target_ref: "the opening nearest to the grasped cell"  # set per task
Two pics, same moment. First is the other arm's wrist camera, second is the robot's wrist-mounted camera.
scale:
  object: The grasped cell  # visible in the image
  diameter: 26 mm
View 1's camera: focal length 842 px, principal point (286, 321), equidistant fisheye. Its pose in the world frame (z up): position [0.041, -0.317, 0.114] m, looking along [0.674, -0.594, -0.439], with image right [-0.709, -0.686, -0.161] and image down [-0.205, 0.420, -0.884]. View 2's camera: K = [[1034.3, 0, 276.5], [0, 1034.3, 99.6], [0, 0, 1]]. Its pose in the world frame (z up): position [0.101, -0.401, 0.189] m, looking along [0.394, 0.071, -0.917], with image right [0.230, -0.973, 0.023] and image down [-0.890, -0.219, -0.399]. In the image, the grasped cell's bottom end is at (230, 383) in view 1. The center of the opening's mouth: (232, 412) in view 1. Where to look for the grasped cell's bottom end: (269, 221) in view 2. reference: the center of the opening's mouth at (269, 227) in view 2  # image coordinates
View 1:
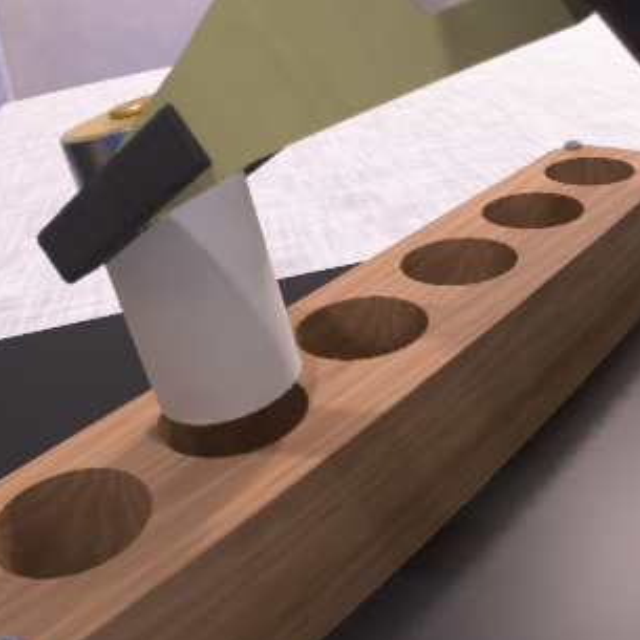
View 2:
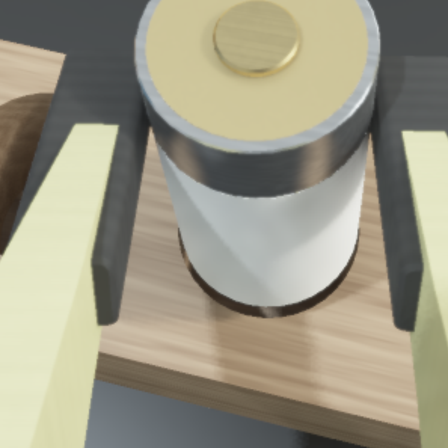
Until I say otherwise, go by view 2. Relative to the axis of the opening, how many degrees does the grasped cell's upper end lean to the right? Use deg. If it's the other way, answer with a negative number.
-3

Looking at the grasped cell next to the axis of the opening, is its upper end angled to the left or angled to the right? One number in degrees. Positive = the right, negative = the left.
-3

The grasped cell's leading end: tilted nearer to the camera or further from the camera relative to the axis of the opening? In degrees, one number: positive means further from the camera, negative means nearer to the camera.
-5

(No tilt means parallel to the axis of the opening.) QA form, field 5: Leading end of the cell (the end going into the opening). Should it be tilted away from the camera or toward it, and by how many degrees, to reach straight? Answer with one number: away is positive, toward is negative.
5°

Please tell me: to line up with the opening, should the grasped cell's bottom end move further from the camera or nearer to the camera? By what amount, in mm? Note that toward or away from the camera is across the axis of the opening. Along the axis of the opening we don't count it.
further, 1.0 mm

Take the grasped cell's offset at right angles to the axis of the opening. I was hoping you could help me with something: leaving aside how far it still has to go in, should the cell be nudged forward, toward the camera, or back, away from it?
back
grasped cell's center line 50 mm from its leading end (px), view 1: (137, 110)
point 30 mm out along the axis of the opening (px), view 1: (197, 258)
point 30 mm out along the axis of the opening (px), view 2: (272, 159)
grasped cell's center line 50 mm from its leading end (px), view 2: (256, 41)
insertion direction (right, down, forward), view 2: [-0.02, 0.40, 0.92]
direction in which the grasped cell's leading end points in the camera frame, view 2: [0.02, 0.48, 0.88]
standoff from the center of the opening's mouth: 6.2 mm
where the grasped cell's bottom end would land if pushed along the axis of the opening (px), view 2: (268, 233)
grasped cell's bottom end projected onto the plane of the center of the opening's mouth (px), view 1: (236, 412)

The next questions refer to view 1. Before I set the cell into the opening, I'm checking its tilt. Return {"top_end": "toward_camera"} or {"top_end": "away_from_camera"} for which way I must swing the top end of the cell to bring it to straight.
{"top_end": "toward_camera"}

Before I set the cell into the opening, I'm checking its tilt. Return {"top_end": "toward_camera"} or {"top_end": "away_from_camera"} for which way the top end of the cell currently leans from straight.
{"top_end": "away_from_camera"}

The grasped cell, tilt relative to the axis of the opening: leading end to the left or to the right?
right

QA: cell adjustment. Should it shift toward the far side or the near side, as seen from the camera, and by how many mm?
Far side, 0.7 mm
